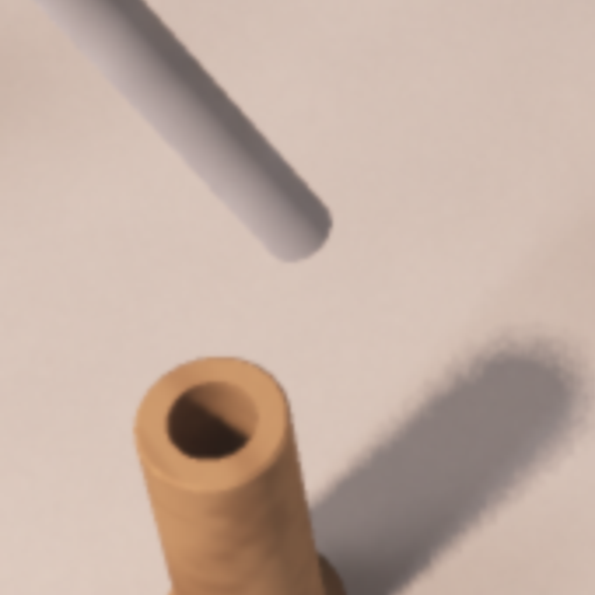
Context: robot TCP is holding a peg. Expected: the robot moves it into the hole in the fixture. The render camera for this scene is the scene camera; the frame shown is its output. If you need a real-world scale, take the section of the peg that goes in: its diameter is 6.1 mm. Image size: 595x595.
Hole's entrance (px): (212, 420)
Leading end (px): (298, 229)
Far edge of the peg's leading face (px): (292, 200)
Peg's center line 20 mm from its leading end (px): (195, 116)
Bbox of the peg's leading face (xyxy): [265, 197, 331, 262]
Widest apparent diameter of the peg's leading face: 73 px
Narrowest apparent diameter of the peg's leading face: 57 px
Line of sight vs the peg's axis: 37.6°
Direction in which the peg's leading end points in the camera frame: [0.28, 0.51, 0.81]
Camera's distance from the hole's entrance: 28.8 cm
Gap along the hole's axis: 10.5 mm
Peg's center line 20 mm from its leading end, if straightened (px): (275, 90)
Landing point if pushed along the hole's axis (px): (309, 296)

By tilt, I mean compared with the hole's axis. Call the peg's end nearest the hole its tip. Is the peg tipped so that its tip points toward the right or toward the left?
Its tip points toward the right.

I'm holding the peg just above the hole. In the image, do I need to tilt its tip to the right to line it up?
No

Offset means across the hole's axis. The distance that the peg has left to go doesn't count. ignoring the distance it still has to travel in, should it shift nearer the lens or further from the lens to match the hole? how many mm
nearer the lens, 10.3 mm

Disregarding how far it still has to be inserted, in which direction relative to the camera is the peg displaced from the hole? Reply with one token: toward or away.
away
